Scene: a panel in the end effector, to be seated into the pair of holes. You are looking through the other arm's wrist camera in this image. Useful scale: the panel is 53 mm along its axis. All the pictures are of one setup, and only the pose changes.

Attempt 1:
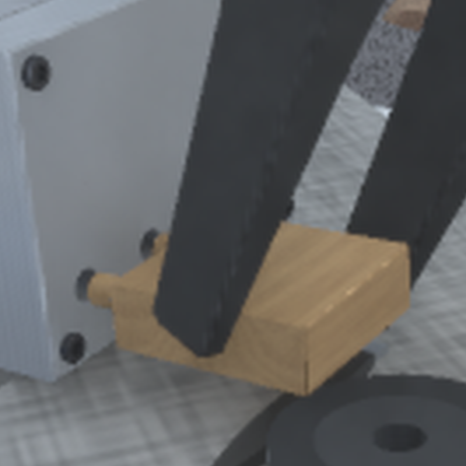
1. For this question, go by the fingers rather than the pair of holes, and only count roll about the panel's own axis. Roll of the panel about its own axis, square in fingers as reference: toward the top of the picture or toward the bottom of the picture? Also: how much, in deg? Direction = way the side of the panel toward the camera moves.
Down, 17 deg
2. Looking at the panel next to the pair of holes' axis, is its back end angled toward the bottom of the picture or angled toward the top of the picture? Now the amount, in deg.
0 deg
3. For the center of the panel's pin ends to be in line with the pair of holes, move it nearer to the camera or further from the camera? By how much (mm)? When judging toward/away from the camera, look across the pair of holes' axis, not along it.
Further, 0.2 mm
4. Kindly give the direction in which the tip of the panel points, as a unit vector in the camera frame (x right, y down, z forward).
[-0.80, -0.21, 0.56]
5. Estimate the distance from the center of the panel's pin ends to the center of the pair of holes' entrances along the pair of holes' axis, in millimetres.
2.6 mm

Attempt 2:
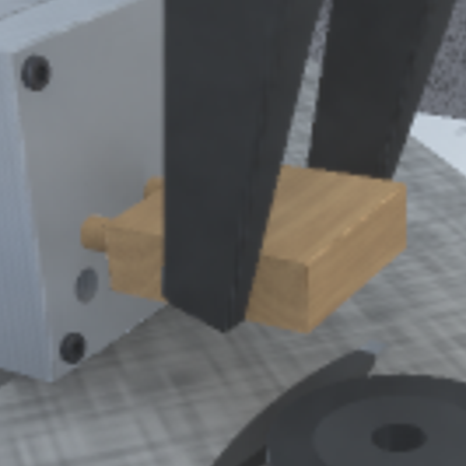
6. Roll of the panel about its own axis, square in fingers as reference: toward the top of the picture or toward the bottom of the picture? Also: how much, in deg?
0 deg
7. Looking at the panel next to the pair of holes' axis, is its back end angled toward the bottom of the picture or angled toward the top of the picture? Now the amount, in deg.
0 deg
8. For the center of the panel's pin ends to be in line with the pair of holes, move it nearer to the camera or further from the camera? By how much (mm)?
Further, 5.3 mm
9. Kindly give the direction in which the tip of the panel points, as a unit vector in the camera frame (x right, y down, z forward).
[-0.82, -0.21, 0.53]
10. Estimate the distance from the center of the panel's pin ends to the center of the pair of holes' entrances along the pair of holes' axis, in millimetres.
1.5 mm

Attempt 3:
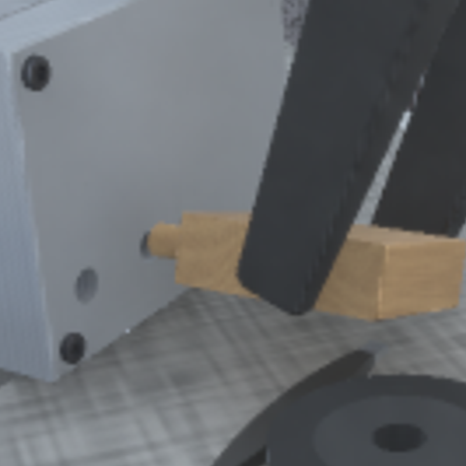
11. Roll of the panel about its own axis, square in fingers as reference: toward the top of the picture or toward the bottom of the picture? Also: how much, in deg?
Up, 1 deg
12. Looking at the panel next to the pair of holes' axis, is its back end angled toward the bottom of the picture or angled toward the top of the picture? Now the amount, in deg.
Up, 1 deg
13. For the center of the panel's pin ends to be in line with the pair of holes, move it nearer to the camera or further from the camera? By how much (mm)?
Nearer, 8.7 mm
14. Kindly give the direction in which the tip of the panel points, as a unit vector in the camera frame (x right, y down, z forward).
[-0.83, -0.19, 0.53]
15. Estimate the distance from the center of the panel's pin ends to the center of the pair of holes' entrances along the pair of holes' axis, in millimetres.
8.3 mm

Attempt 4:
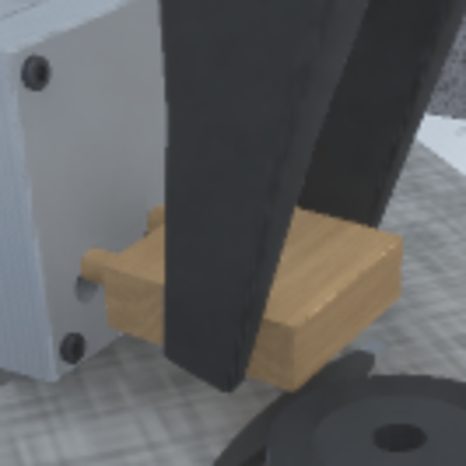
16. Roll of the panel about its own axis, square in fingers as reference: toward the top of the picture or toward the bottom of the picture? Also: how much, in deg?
Up, 4 deg
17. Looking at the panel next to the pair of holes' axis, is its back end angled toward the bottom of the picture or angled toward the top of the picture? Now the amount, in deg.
Down, 5 deg
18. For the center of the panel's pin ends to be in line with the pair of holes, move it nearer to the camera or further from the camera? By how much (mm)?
Further, 1.6 mm
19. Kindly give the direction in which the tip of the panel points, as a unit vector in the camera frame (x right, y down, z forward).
[-0.80, -0.29, 0.53]
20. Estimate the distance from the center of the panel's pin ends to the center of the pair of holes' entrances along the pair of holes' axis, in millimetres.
0.6 mm

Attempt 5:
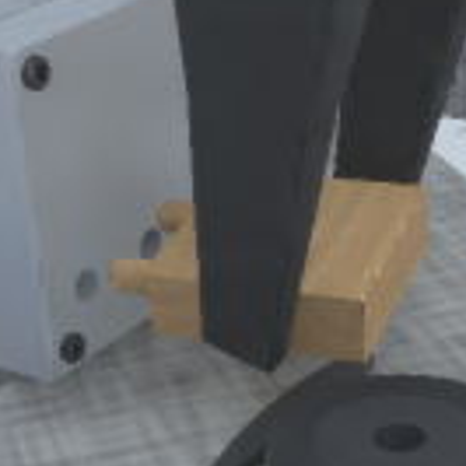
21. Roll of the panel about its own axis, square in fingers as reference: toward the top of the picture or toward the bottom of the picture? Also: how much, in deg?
0 deg
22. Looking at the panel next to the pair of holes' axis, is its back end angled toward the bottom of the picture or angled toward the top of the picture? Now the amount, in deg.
Up, 5 deg
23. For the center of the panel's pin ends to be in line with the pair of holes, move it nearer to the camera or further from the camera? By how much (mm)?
Further, 2.8 mm
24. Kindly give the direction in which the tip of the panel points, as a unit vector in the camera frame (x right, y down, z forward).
[-0.89, -0.13, 0.43]
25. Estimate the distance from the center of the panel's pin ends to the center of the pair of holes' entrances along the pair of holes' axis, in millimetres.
6.2 mm

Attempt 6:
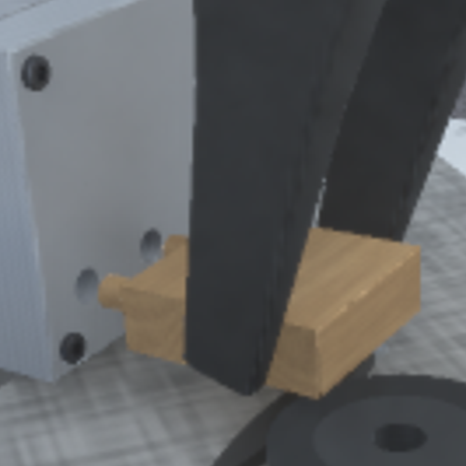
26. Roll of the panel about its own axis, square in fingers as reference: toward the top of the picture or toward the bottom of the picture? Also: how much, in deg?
0 deg
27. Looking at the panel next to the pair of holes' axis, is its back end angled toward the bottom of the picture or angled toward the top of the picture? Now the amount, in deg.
0 deg
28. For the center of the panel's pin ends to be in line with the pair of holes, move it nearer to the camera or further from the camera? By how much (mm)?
0.0 mm
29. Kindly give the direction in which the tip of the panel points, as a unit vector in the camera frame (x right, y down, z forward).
[-0.80, -0.21, 0.56]
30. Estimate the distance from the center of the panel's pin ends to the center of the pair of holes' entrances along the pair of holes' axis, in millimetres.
4.9 mm

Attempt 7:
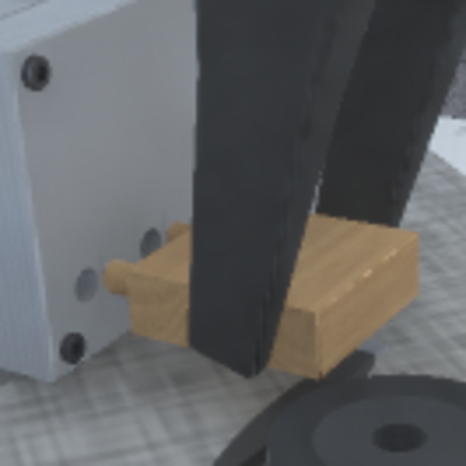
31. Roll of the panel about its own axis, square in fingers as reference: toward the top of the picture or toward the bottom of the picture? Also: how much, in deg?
0 deg
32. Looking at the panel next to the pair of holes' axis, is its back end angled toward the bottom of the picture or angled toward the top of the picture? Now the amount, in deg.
0 deg
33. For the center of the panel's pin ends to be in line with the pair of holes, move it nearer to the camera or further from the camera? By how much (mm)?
Nearer, 5.7 mm
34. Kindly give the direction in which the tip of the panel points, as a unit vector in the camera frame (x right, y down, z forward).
[-0.80, -0.21, 0.56]
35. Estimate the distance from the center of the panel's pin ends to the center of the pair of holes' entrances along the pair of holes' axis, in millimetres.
1.2 mm
